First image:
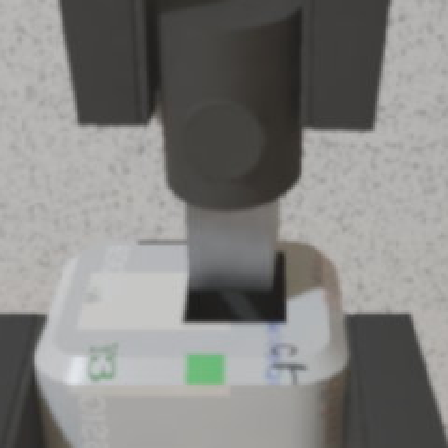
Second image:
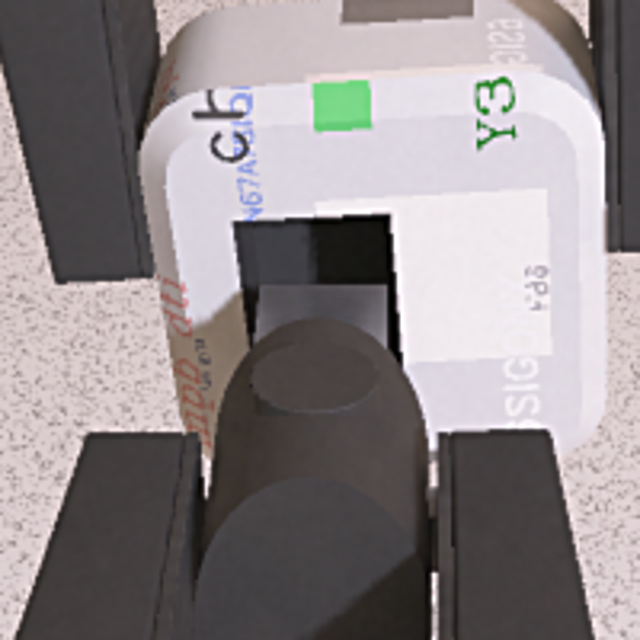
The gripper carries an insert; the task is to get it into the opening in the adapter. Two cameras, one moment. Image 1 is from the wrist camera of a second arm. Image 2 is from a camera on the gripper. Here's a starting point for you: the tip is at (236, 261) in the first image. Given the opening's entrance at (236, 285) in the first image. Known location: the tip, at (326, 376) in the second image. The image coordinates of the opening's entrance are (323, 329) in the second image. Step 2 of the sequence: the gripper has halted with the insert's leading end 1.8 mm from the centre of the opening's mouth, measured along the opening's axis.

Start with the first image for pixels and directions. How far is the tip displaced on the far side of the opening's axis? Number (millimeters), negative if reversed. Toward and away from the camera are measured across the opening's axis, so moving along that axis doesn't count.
3.4
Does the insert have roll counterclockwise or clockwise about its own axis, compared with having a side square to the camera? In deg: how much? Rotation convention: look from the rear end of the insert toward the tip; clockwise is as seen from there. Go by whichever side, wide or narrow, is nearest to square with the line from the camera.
clockwise, 5.7°
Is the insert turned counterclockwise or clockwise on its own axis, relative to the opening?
clockwise
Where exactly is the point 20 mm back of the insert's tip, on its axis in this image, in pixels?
(232, 108)
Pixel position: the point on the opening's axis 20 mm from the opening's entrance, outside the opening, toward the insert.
(234, 132)
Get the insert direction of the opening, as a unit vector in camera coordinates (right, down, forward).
[0.00, 0.85, 0.53]
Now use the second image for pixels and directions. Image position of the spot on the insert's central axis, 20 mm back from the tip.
(319, 520)
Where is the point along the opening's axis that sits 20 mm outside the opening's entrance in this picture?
(313, 471)
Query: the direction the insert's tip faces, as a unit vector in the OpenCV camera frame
[-0.01, -0.62, 0.78]
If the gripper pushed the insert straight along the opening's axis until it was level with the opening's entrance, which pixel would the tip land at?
(327, 364)
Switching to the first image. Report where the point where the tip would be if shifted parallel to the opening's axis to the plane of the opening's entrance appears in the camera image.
(236, 273)
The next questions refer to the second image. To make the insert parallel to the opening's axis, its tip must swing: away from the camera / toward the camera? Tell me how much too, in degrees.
toward, 0.4°
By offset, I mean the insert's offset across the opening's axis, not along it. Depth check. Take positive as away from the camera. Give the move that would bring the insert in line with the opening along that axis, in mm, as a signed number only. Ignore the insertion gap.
-3.4
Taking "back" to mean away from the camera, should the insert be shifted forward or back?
forward
